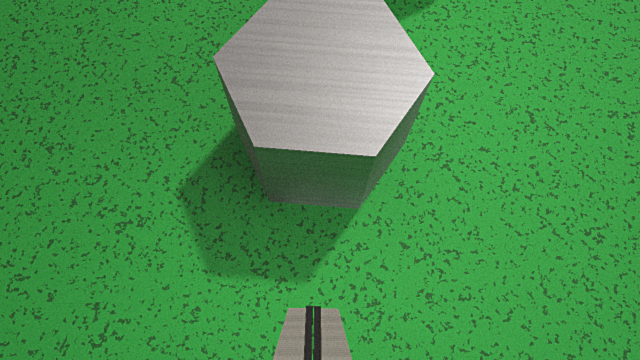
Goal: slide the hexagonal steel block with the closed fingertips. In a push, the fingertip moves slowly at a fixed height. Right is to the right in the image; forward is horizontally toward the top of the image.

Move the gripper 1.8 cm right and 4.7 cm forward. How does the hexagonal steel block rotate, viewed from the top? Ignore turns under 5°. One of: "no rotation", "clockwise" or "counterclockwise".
counterclockwise
